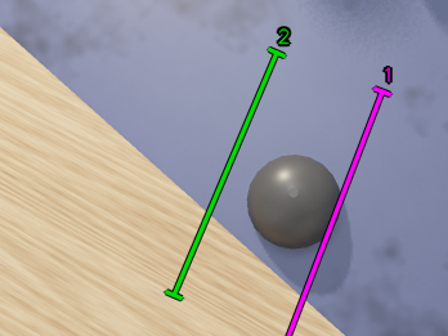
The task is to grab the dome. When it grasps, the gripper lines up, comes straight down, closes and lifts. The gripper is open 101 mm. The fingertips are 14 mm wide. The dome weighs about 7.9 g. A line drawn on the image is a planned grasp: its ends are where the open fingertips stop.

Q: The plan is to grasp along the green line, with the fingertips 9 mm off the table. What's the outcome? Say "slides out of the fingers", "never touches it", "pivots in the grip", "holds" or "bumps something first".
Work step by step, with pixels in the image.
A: Open fingertips: [174, 295] and [276, 52]
Way in: clear.
Between the pads: nothing. They close 4 mm to the side of it.
Answer: never touches it
